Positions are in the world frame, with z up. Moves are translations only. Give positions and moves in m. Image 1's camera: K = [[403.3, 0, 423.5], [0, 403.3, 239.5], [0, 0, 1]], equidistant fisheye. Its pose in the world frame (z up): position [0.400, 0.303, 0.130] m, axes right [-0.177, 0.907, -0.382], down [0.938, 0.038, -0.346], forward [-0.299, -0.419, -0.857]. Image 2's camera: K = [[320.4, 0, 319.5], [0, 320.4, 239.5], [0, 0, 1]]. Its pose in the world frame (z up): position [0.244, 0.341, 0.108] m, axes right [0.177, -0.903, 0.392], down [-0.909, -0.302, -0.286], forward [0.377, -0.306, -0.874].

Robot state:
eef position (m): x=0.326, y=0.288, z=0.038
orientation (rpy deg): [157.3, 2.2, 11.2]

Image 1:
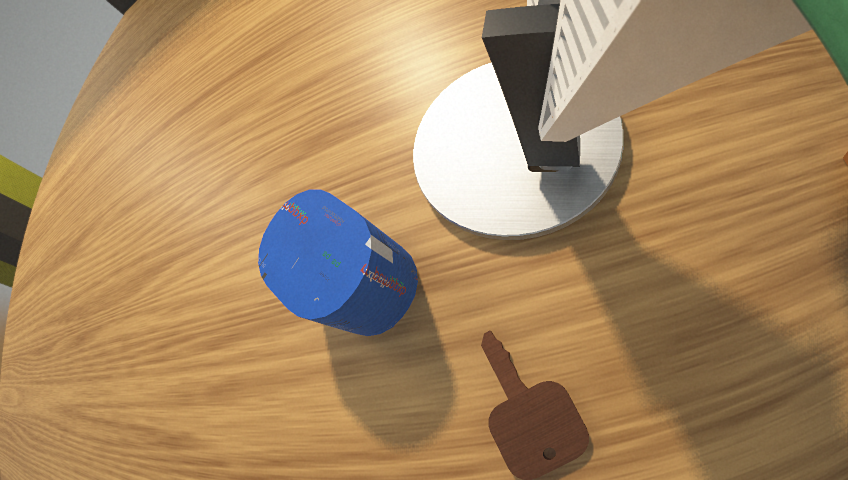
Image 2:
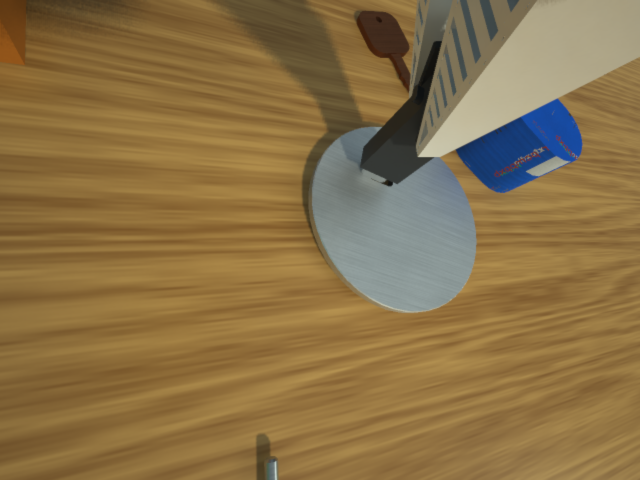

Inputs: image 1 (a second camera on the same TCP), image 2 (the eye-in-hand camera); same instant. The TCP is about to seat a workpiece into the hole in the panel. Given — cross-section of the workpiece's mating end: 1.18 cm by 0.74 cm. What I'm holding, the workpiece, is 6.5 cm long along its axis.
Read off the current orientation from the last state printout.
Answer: [157.3, 2.2, 11.2]
